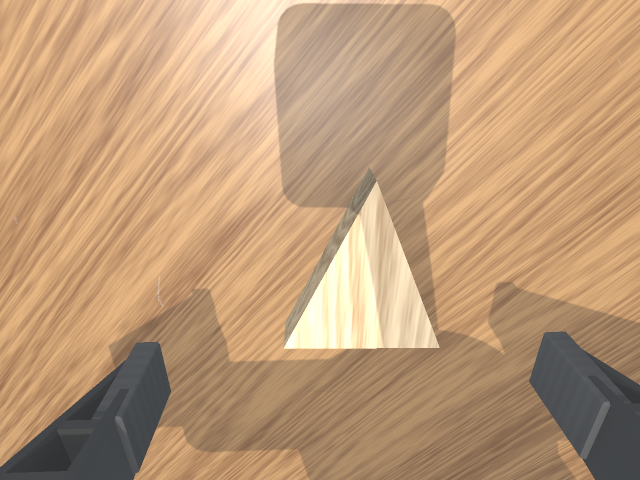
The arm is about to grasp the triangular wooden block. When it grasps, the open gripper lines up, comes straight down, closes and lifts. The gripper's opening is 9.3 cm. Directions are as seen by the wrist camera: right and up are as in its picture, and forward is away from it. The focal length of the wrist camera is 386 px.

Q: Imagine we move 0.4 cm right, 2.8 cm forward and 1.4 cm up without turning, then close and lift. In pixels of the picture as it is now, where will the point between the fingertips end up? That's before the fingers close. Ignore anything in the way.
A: (356, 291)

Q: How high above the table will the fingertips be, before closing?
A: 0.9 cm

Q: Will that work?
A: Yes
